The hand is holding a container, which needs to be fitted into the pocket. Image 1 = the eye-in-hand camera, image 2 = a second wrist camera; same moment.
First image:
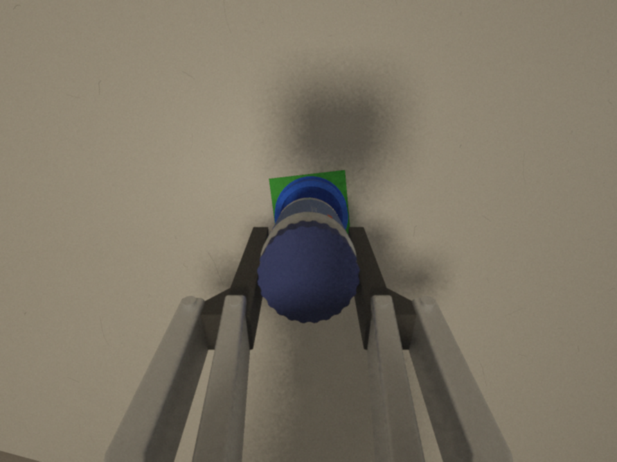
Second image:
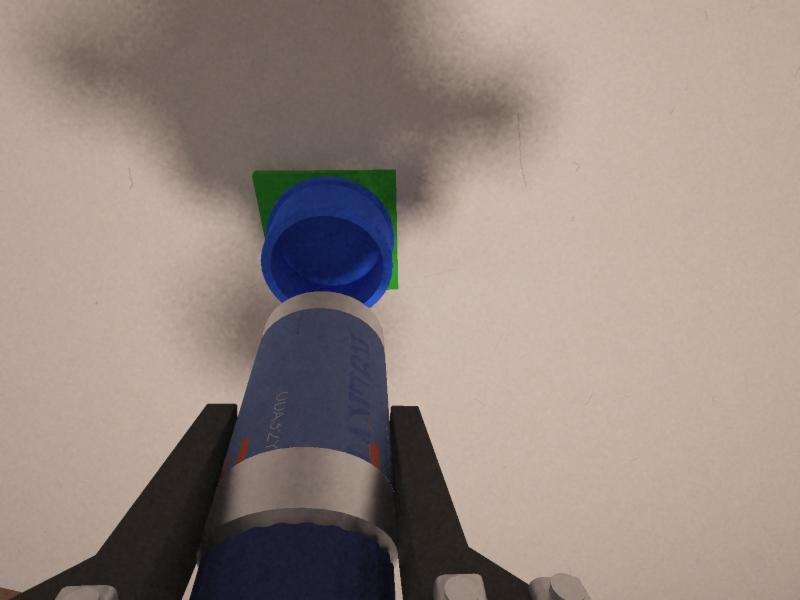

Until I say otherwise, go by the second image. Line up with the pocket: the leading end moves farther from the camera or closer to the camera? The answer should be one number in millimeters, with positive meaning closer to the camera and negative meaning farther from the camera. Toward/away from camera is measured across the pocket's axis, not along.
0.3
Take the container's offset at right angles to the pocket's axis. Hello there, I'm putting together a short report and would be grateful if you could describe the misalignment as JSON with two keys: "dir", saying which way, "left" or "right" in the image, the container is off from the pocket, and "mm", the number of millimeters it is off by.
{"dir": "right", "mm": 1.9}
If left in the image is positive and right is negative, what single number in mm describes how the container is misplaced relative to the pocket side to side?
-1.9 mm
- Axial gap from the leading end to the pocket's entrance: 44.1 mm
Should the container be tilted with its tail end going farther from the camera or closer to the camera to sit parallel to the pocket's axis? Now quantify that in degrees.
0°
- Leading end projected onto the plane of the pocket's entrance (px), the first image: (308, 217)
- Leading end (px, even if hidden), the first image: (308, 229)
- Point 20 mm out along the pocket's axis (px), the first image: (311, 222)
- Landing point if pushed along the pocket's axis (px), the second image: (332, 269)
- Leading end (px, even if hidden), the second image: (325, 337)
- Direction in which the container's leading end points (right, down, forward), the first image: [0.00, -0.20, 0.98]
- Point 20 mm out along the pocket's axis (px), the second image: (324, 295)
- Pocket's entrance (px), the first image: (311, 217)
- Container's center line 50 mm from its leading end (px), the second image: (310, 472)
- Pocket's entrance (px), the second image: (327, 268)
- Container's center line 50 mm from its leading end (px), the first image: (308, 251)
